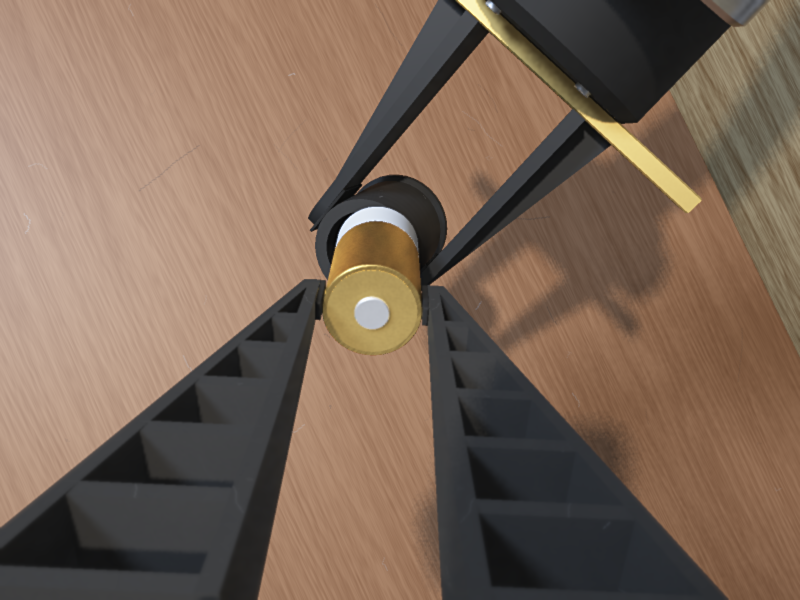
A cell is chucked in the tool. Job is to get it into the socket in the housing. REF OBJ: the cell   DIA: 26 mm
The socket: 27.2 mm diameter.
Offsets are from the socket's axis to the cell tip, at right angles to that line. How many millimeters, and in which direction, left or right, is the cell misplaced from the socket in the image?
6.1 mm, right

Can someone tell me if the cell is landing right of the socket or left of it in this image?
It's landing right of it.

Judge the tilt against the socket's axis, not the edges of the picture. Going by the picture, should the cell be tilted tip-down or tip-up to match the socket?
tip-down

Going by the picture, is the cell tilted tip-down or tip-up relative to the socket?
tip-up

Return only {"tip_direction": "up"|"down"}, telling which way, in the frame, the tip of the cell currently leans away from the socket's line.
{"tip_direction": "up"}

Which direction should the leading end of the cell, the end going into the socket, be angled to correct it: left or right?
right

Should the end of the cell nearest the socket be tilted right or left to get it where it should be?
right

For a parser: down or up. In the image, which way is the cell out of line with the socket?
up
